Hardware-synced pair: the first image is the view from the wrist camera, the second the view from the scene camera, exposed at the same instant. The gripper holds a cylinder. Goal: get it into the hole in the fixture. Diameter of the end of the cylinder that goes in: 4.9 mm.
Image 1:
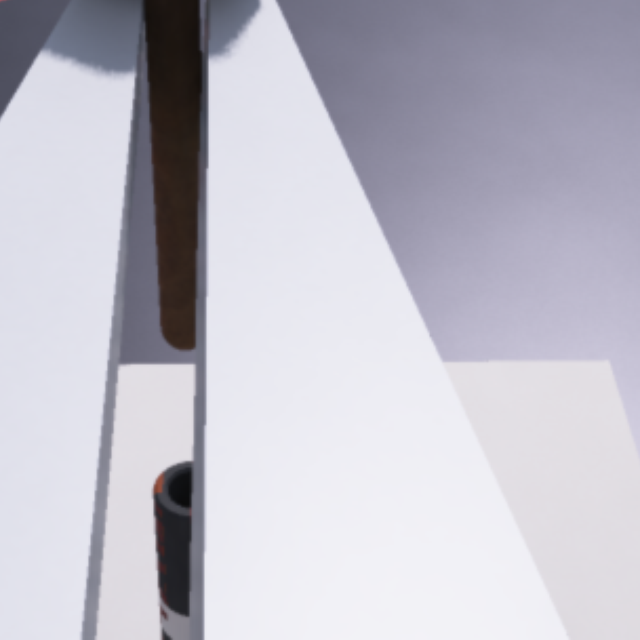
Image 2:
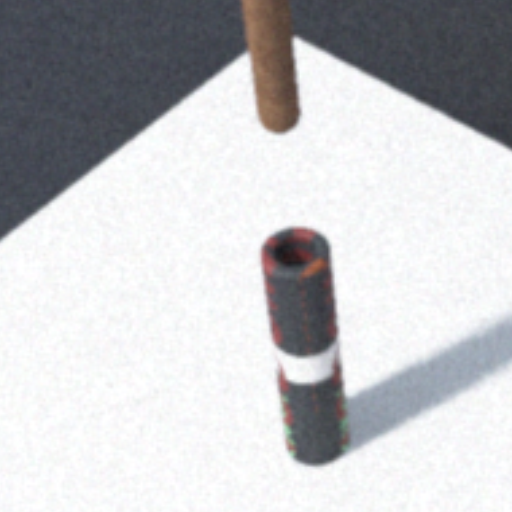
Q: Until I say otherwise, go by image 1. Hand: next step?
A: It's lined up and straight, so push it straight in.
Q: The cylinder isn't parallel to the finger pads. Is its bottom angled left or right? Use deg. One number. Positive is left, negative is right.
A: -4.6
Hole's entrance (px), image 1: (192, 487)
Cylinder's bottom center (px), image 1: (186, 344)
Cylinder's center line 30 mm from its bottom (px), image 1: (175, 89)
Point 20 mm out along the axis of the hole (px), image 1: (186, 343)
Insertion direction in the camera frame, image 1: [0.04, 0.87, 0.49]
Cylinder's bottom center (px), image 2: (280, 128)
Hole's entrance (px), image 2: (295, 249)
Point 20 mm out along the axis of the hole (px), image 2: (280, 126)
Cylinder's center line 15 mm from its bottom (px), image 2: (268, 26)
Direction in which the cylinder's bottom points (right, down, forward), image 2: [-0.06, 0.69, 0.72]
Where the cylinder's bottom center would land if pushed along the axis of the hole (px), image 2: (295, 249)
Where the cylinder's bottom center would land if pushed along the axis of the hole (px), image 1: (192, 487)
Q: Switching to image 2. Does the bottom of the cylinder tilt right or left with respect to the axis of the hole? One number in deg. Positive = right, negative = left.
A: 0.0
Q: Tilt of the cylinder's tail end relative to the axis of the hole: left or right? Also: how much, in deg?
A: 0.0 degrees
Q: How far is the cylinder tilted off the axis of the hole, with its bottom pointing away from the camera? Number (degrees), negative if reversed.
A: 0.0
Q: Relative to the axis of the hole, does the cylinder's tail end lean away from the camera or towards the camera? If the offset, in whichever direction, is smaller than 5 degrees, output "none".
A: none
